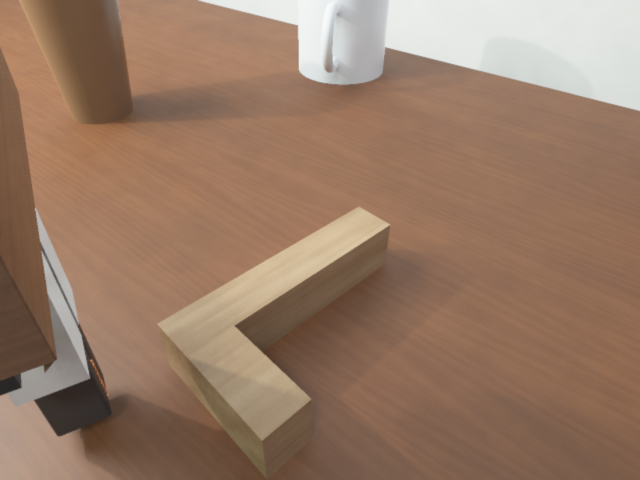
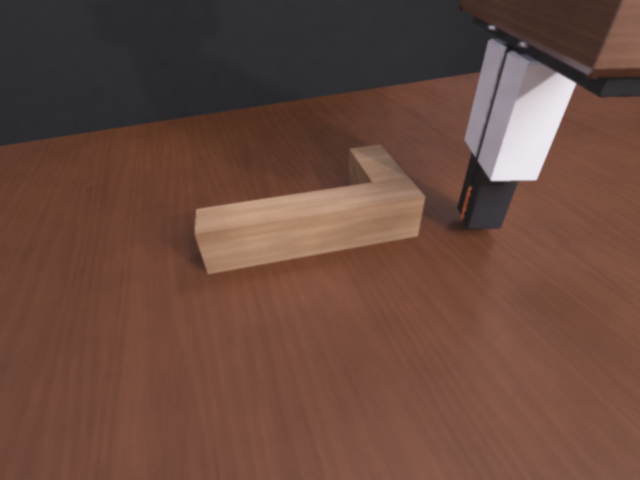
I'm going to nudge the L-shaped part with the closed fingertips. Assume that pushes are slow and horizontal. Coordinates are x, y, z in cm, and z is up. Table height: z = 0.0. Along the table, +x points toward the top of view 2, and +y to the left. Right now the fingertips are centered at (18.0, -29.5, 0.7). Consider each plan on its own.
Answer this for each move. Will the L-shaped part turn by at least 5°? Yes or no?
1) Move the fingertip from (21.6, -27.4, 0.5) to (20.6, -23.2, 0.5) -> Yes
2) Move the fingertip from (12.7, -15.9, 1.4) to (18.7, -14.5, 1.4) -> Yes
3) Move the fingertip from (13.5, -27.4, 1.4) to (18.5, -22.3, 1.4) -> Yes
